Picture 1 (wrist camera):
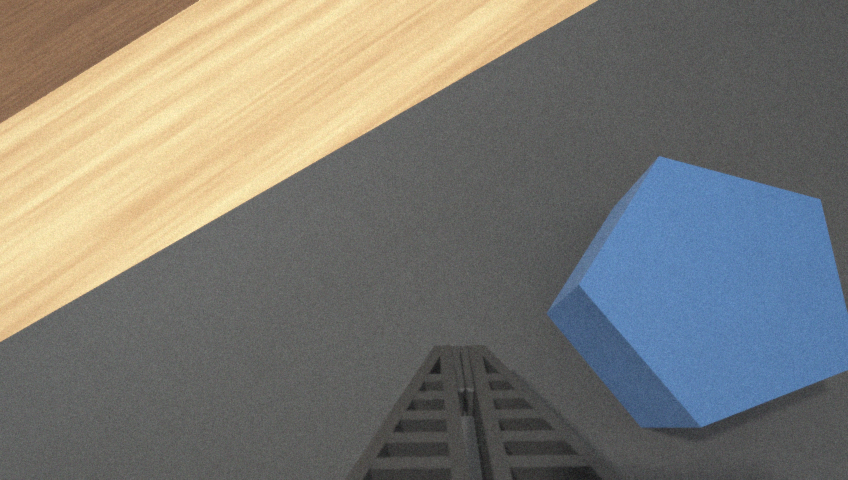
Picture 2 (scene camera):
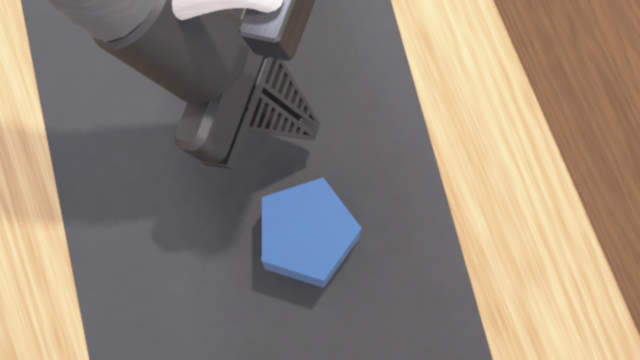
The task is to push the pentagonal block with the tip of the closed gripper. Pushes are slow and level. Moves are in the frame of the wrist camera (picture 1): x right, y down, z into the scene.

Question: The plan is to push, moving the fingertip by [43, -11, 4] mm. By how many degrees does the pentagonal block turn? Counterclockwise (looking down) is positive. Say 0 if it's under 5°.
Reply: 0

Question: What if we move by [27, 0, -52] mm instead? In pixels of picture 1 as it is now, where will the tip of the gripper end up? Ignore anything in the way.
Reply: [664, 426]

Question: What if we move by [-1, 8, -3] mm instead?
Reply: [454, 394]

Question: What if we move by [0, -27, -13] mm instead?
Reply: [462, 242]

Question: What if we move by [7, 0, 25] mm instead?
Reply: [478, 341]
